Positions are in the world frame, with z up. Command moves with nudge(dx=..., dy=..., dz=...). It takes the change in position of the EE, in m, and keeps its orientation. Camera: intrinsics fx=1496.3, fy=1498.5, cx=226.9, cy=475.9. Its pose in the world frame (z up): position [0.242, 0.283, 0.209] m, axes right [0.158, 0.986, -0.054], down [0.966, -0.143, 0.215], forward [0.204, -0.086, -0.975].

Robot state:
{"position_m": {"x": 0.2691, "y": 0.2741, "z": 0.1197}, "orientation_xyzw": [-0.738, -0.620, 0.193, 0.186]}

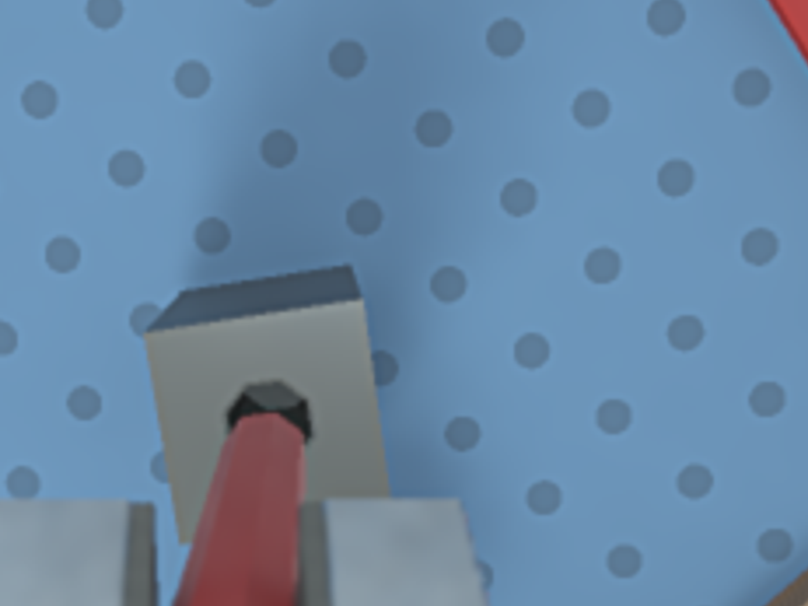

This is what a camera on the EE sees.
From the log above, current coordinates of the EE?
{"x": 0.2691, "y": 0.2741, "z": 0.1197}

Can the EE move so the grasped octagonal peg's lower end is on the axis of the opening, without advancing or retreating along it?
nudge(dx=-0.0001, dy=0.0000, dz=0.0000)

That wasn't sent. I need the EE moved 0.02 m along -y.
nudge(dx=0.0000, dy=-0.0200, dz=0.0000)
